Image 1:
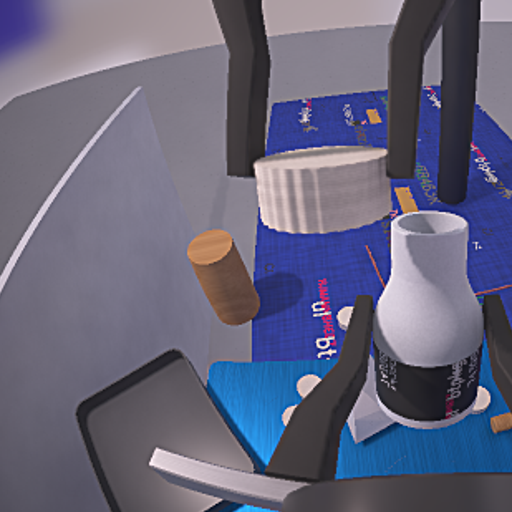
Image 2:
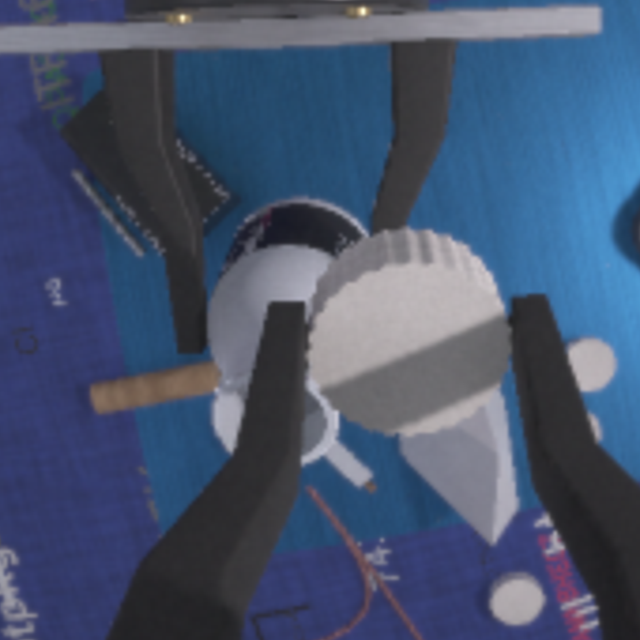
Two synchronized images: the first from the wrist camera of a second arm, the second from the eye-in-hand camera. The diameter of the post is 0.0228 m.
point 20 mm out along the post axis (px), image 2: (262, 489)

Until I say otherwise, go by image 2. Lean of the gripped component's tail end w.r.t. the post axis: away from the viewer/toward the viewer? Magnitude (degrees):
toward, 0.2°
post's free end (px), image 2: (274, 421)
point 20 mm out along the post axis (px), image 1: (429, 154)

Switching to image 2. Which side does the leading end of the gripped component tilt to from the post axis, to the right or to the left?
left

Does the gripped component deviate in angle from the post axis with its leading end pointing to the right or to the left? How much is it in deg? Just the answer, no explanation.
left, 2.1°
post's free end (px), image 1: (429, 222)
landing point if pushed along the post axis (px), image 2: (402, 279)
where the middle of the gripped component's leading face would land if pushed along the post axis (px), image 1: (330, 261)

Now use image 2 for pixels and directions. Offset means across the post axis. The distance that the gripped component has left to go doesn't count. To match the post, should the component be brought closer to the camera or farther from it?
Farther

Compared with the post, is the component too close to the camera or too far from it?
Too close
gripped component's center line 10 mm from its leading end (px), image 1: (322, 166)
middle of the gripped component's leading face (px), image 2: (404, 314)
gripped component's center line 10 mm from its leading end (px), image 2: (409, 346)
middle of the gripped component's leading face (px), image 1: (326, 210)
